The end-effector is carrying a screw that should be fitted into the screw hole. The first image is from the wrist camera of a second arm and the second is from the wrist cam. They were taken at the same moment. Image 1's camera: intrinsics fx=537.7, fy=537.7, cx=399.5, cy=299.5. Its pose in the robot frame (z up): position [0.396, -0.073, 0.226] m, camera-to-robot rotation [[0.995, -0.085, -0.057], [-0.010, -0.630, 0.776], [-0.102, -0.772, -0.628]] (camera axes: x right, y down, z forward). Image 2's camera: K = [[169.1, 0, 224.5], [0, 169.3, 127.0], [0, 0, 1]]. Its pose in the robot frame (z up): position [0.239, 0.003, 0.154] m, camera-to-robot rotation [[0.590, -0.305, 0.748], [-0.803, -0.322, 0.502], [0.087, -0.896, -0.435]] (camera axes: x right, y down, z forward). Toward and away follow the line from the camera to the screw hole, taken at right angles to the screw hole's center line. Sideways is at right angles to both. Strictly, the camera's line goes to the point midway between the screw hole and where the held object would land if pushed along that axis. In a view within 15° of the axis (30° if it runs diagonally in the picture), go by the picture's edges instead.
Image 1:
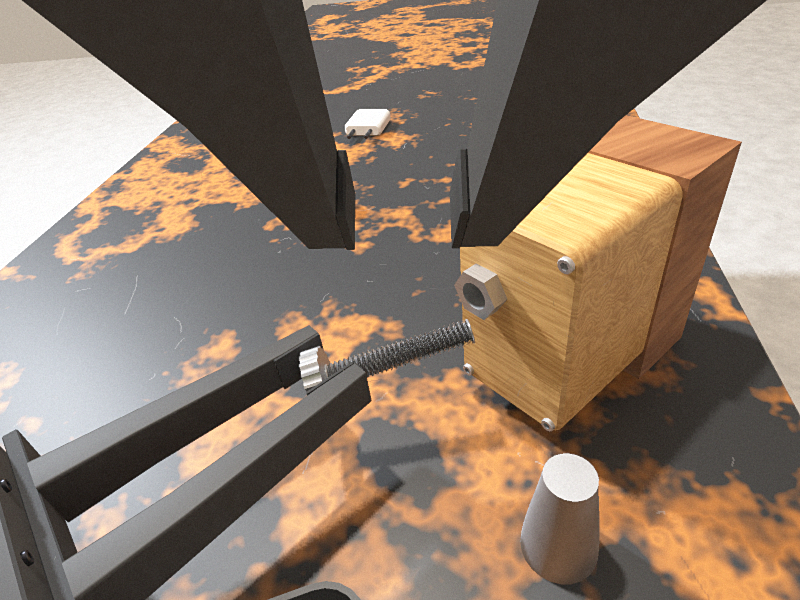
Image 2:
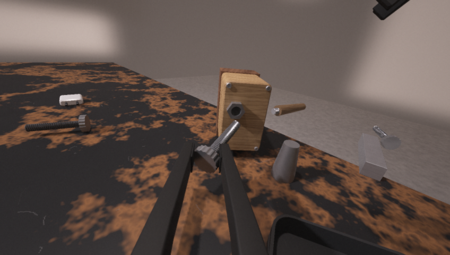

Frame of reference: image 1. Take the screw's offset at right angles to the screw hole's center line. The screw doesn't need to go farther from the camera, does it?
No, it doesn't.

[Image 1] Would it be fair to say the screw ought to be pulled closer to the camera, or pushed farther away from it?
pulled

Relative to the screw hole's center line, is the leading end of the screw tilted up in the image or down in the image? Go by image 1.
Down

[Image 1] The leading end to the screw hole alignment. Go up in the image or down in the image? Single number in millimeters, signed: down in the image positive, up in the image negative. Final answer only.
-12

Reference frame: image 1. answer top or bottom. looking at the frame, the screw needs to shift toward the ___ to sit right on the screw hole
top

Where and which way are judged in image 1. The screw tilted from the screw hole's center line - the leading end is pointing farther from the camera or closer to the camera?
Closer

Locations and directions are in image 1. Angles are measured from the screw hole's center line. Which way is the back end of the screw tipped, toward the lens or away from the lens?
Away from the lens
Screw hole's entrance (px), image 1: (473, 296)
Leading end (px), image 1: (471, 330)
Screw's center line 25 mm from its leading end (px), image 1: (417, 348)
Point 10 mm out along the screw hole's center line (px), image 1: (457, 307)
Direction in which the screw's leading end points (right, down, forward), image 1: [0.95, -0.31, -0.05]
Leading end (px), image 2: (236, 124)
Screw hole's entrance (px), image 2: (236, 111)
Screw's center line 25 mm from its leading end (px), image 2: (227, 134)
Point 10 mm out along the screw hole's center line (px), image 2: (237, 114)
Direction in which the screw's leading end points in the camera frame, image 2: [0.47, -0.50, 0.73]
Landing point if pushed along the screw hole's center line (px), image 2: (236, 123)
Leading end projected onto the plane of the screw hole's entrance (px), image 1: (477, 326)

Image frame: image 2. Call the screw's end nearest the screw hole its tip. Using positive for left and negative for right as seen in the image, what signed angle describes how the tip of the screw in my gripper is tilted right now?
-33°

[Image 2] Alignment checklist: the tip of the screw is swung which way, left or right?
right
